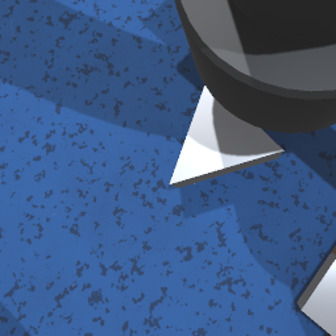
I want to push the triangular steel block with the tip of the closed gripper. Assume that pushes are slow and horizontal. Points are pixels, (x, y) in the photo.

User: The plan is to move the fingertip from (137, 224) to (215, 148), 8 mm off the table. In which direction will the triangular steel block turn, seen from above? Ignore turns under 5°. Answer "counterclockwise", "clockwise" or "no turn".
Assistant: no turn
